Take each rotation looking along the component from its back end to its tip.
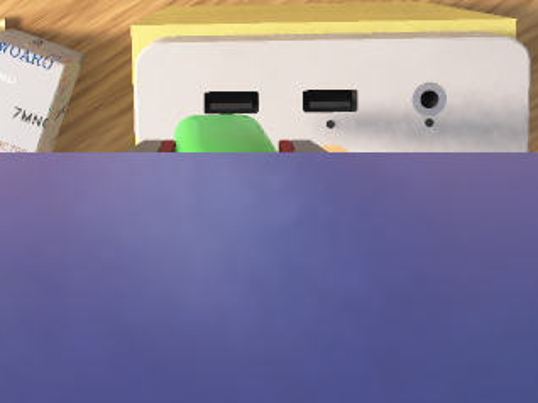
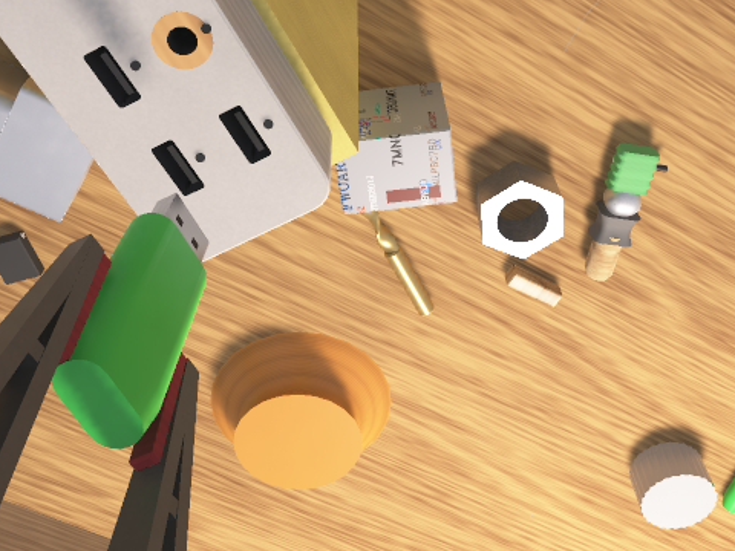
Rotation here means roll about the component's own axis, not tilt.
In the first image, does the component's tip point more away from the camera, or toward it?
Away
